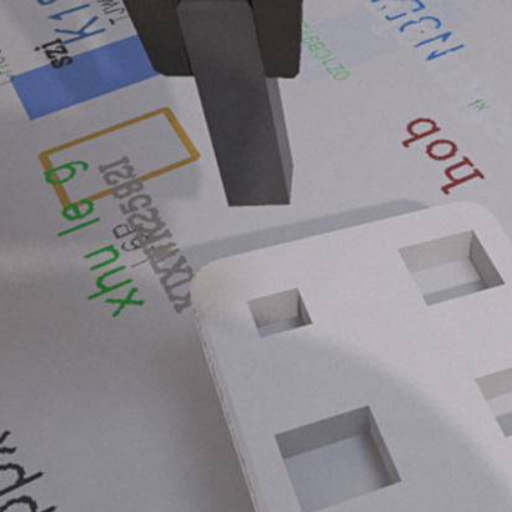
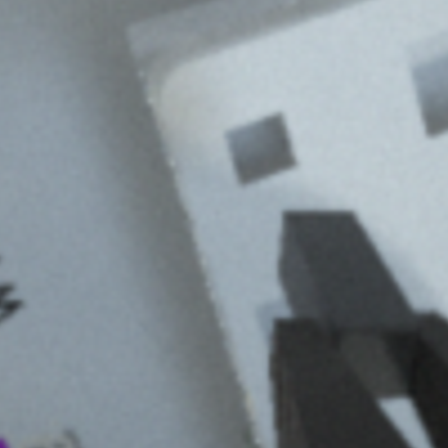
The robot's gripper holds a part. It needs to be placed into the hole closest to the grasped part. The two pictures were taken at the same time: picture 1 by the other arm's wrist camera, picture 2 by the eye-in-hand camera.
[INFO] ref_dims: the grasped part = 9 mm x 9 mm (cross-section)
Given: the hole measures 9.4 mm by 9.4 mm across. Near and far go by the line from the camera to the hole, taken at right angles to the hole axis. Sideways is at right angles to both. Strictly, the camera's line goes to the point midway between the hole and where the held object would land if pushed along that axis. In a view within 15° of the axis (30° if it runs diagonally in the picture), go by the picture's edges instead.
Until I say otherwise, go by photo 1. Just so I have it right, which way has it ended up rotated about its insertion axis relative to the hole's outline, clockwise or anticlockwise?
Clockwise
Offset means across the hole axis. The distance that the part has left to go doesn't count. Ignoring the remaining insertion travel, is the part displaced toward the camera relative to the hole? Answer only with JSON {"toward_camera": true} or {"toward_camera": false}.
{"toward_camera": true}
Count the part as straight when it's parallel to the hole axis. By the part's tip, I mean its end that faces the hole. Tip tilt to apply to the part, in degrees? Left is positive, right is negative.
+2°
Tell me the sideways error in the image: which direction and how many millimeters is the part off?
Right, 0.7 mm
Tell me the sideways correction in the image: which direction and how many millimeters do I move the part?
Left, 0.7 mm
